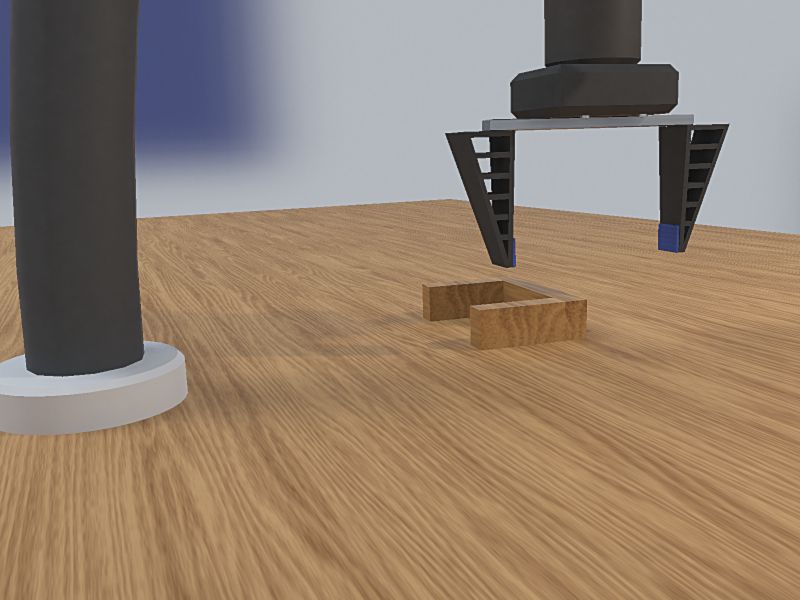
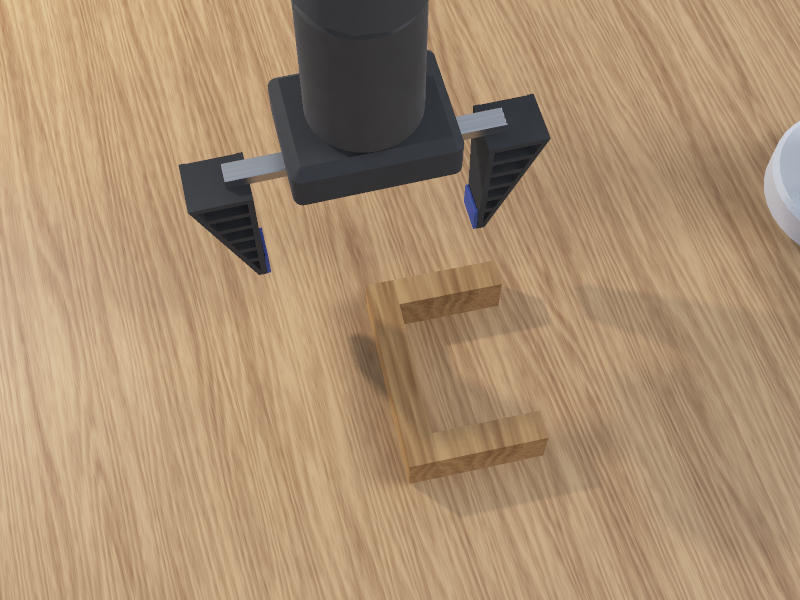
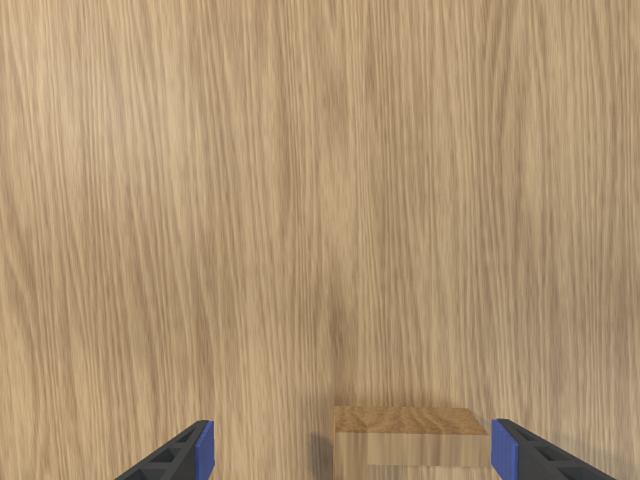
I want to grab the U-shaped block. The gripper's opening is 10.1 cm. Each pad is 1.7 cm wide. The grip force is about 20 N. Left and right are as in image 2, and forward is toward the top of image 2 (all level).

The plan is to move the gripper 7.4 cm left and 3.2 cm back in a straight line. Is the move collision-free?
Yes.
